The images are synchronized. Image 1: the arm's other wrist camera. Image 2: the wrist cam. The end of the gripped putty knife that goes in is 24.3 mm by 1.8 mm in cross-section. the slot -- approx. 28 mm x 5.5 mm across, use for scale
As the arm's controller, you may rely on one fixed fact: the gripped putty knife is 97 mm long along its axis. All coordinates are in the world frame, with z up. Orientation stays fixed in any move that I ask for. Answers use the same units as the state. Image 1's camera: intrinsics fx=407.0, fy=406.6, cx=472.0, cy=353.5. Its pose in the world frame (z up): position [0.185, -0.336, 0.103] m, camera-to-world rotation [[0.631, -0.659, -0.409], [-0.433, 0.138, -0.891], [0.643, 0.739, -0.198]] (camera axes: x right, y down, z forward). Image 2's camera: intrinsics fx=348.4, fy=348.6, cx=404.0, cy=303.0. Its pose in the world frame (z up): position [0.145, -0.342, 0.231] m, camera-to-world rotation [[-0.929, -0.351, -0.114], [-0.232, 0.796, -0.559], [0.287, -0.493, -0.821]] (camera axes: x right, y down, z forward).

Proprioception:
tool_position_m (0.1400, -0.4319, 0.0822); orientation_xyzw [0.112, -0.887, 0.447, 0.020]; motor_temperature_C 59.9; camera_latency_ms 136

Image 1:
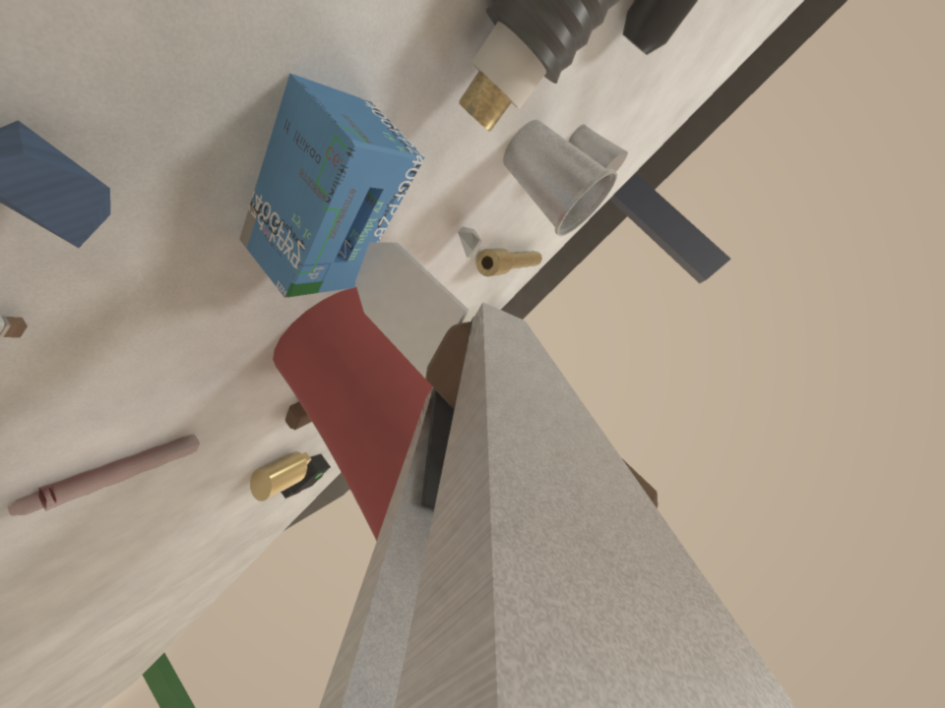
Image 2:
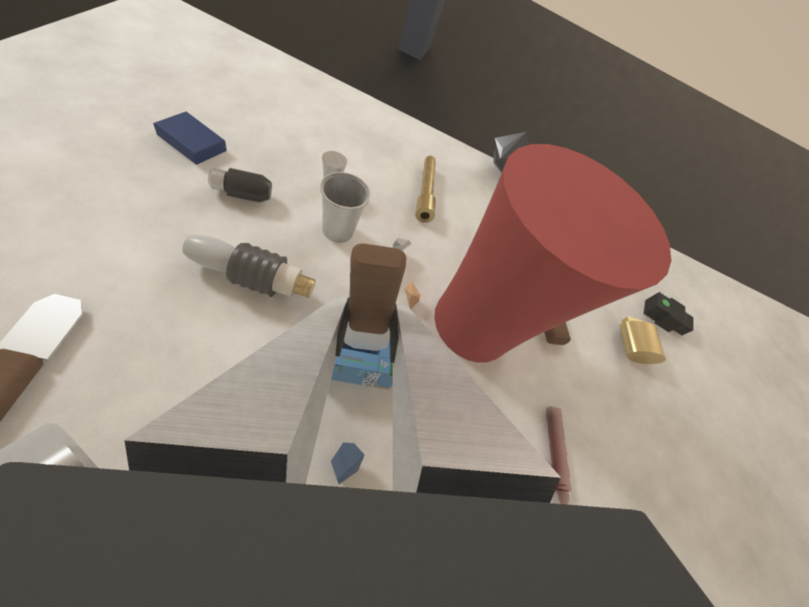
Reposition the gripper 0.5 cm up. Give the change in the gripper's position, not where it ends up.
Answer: (0.0000, 0.0000, 0.0050)
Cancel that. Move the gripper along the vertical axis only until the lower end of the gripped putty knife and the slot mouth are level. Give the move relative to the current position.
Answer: (0.0000, 0.0000, -0.0118)
